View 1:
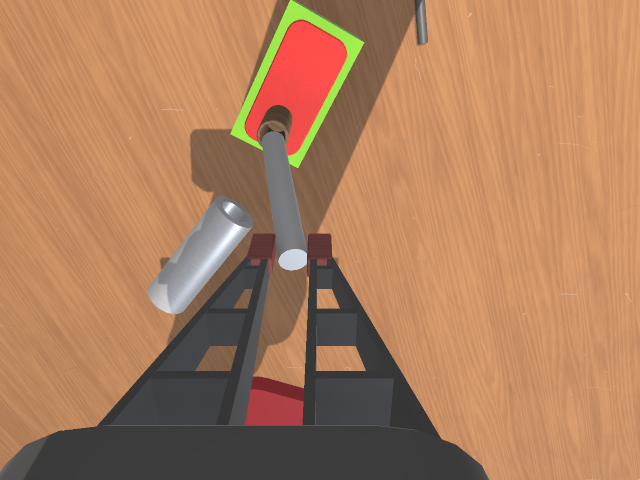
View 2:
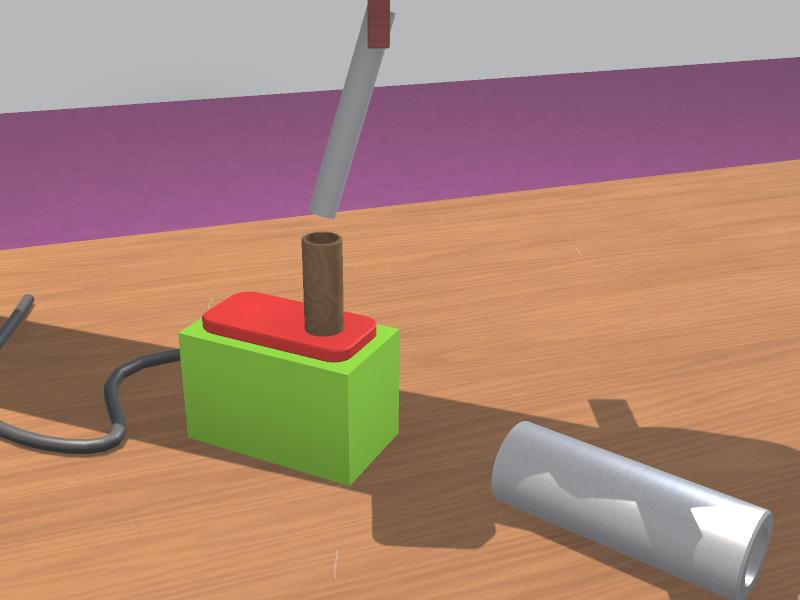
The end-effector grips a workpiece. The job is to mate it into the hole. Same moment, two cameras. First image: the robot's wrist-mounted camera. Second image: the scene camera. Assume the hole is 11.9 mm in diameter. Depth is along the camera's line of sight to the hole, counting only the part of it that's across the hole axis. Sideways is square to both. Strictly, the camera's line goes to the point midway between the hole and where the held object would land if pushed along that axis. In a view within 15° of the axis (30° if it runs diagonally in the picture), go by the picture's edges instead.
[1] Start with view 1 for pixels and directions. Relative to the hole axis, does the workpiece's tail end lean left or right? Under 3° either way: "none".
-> right
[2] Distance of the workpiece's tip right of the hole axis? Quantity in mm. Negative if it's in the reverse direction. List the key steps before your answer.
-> Tip at (273, 141), hole at (272, 136)
Gap along the axis ≈ 8.6 mm
Pushed straight in, it lands at (274, 136)
Its miss has a component of 2.2 px right
Scale that way ≈ 2.25 px/mm
Offset = 2.2 / 2.25 = 1.0 mm
So: 1.0
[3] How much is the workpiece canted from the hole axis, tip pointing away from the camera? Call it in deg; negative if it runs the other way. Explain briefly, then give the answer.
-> Tip at (273, 141)
50 mm back along its center line: (286, 215)
If it were straight, that would be at (260, 179)
The difference has a component of 28.5 px away from the camera
At about 2.65 px/mm, that's 28.5 / 2.65 = 10.8 mm
Its tail end leans asin(10.8 / 50) = 12° that way, so its tip points towards the camera
So: -12
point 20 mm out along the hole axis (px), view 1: (268, 148)
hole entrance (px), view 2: (321, 238)
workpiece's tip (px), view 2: (321, 214)
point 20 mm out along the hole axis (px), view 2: (320, 183)
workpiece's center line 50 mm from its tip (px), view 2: (362, 74)
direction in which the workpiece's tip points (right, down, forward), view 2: [-0.30, 0.93, 0.23]
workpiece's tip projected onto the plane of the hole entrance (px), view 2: (322, 237)
